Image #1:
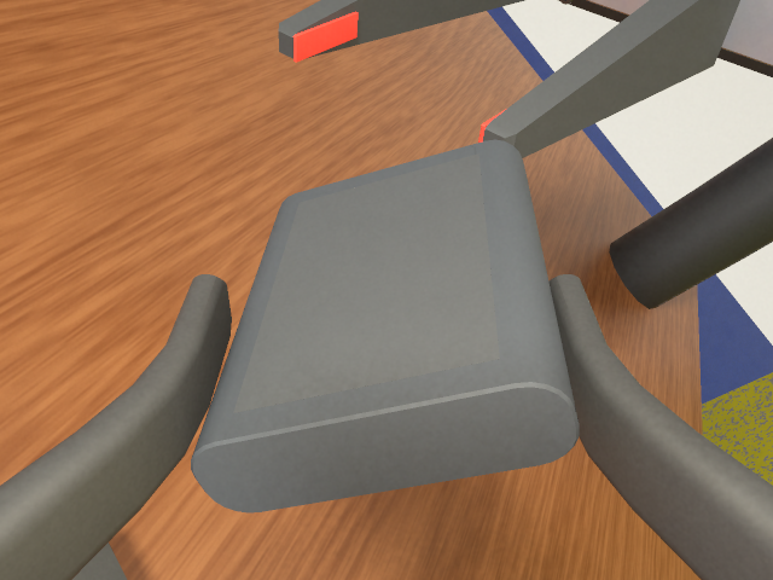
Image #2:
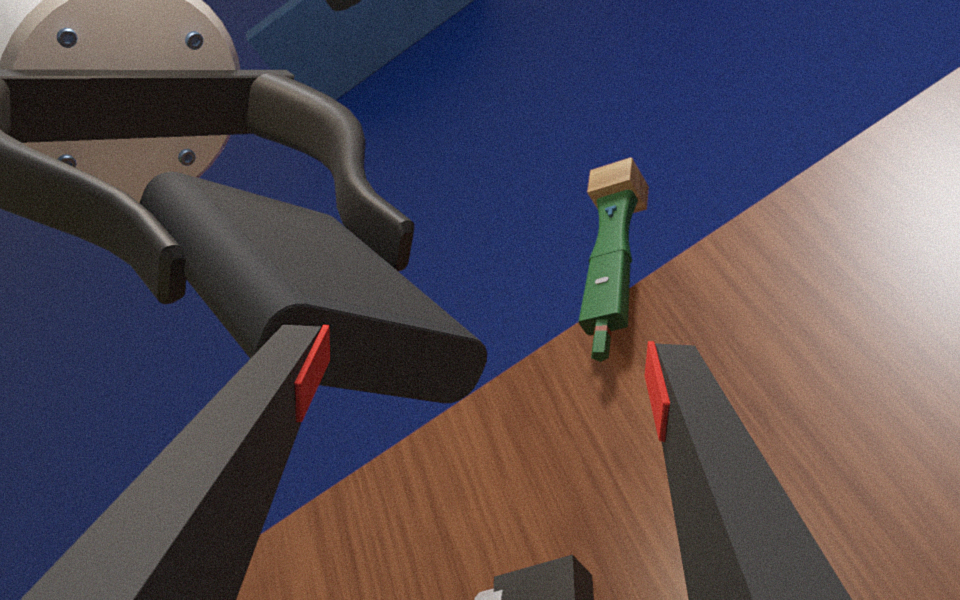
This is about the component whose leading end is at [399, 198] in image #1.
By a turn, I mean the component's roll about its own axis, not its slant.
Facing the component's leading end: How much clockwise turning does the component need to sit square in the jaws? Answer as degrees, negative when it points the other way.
-18
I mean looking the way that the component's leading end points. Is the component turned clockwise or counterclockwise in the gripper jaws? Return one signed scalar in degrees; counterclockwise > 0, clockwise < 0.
18
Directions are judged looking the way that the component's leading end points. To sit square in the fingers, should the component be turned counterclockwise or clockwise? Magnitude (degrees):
18 deg clockwise
